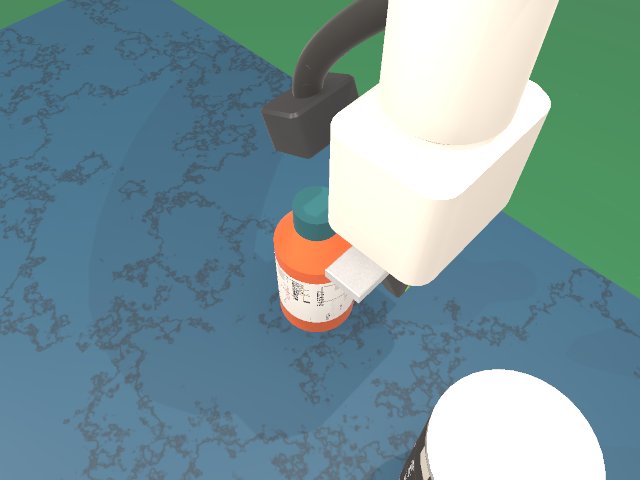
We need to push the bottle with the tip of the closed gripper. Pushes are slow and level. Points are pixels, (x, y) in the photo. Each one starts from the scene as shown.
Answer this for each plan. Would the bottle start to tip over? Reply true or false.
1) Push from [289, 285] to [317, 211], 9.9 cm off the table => true
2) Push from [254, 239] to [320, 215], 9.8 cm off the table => true
